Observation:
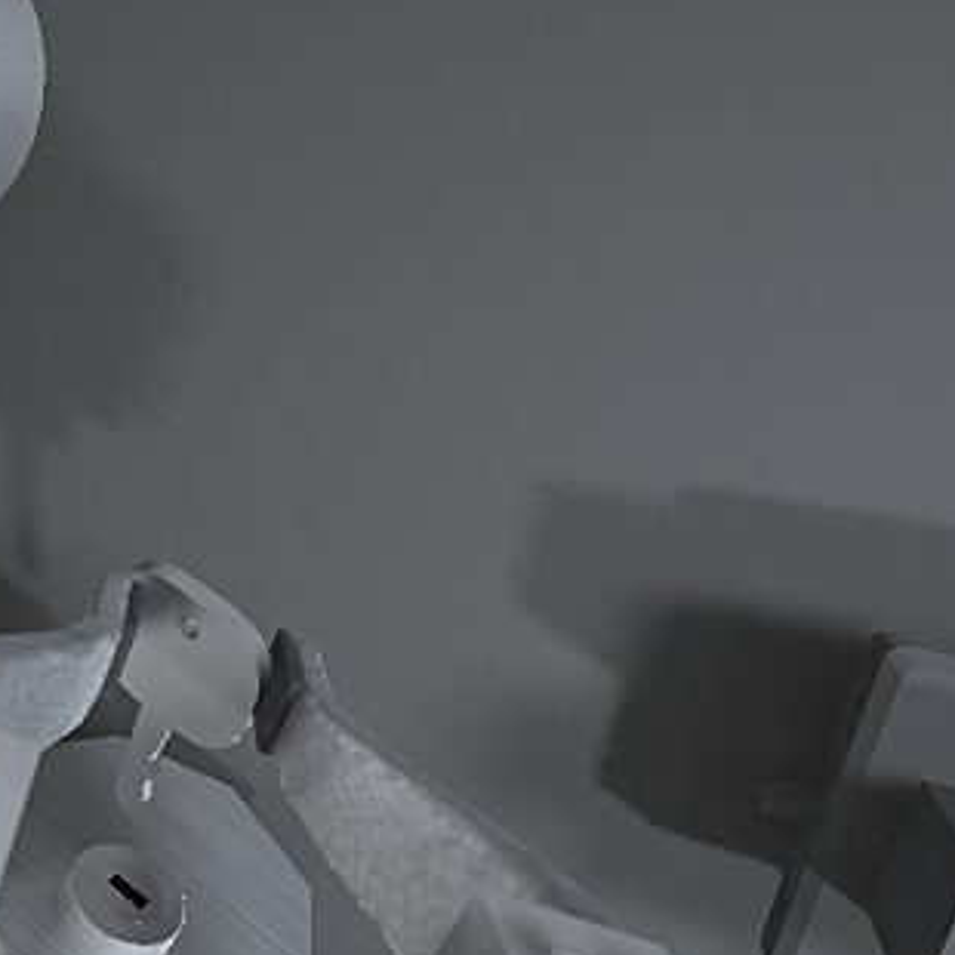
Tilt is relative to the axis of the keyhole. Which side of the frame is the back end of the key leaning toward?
Left
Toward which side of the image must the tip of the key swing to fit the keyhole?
Left
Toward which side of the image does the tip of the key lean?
Right
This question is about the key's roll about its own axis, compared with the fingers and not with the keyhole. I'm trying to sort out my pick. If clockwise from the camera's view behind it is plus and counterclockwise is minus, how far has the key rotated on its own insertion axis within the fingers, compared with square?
29°
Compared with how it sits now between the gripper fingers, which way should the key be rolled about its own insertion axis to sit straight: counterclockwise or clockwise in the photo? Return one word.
counterclockwise
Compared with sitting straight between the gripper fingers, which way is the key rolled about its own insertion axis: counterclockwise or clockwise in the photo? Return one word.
clockwise
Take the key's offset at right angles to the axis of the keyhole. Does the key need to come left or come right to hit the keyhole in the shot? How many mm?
Right, 7.4 mm
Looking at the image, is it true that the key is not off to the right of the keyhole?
Yes
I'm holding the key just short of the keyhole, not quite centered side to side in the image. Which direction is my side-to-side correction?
Rightward.
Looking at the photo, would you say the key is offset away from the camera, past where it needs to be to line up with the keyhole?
Yes
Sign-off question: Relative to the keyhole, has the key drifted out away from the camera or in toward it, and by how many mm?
Out away from the camera, 14.5 mm
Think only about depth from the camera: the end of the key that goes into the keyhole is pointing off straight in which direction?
Away from the camera
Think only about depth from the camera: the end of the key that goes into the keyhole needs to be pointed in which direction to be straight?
Toward the camera
